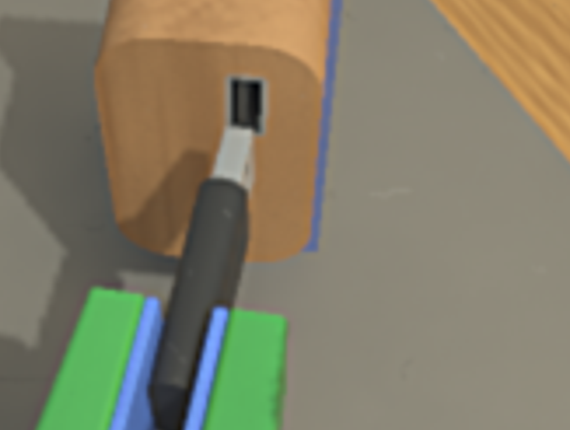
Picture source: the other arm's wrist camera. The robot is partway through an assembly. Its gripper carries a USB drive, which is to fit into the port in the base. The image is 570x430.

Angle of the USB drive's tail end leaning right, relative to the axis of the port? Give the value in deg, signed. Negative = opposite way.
-5
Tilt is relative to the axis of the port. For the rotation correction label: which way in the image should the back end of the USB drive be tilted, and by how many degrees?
Right, 5°
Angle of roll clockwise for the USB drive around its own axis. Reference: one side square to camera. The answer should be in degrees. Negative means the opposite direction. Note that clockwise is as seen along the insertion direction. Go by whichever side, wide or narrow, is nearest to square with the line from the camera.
-10
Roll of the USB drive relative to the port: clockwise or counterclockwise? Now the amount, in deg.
Counterclockwise, 1°
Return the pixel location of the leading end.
(240, 152)
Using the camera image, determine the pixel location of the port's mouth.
(246, 106)
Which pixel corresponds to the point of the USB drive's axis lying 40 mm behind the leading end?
(187, 365)
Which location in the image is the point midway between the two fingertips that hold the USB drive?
(191, 342)
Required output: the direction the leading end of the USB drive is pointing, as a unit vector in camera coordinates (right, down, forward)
[0.20, -0.85, 0.49]
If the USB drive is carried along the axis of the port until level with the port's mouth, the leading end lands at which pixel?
(246, 106)
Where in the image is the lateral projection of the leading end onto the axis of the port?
(240, 152)
